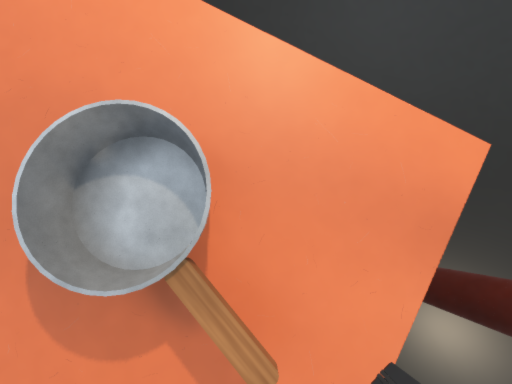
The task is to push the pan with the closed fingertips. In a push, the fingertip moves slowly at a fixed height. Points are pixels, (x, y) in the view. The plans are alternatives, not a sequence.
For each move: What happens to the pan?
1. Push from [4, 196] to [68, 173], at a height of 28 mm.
It slides, and turns clockwise by about 15° (seen from above).
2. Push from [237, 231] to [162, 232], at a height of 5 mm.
It slides, and turns clockwise by about 20° (seen from above).
